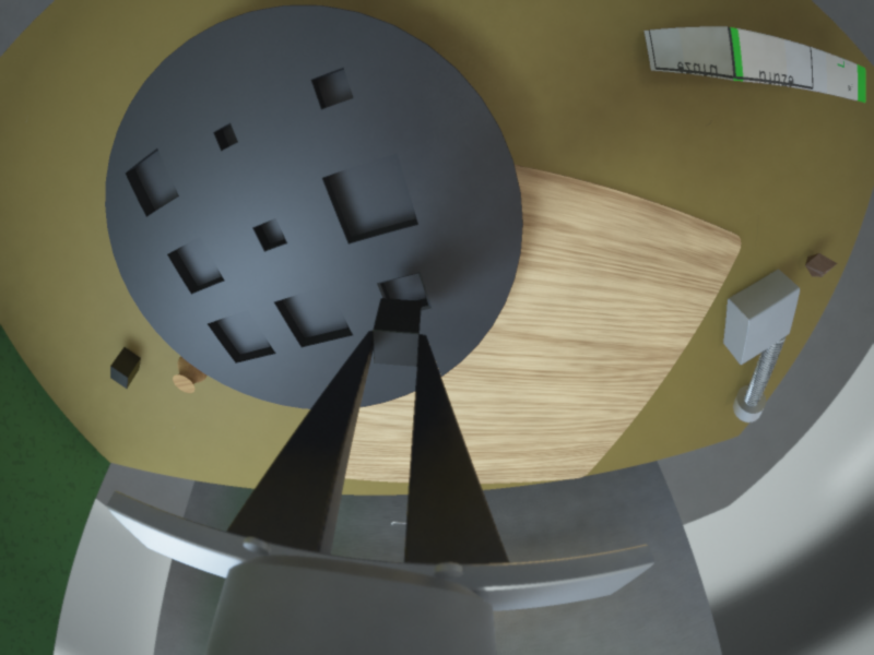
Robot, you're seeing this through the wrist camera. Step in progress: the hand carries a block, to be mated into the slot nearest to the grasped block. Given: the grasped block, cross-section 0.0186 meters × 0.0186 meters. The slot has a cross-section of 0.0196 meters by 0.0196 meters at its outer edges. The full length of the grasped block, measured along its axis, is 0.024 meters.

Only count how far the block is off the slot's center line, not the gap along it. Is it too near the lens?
No
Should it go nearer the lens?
Yes
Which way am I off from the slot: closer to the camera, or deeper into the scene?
Deeper into the scene.
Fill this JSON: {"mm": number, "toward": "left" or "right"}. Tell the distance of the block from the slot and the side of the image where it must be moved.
{"mm": 1, "toward": "right"}
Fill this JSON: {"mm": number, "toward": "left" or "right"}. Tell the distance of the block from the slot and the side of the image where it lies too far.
{"mm": 1, "toward": "left"}
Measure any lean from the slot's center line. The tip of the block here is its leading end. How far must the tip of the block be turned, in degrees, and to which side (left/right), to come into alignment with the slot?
3 degrees, left
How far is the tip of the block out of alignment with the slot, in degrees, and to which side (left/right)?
3 degrees, right
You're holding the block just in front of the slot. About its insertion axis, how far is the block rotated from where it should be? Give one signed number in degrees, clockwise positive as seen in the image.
+19°
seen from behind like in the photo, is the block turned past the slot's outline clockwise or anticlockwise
clockwise
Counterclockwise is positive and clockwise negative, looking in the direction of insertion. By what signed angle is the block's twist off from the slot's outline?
-19°
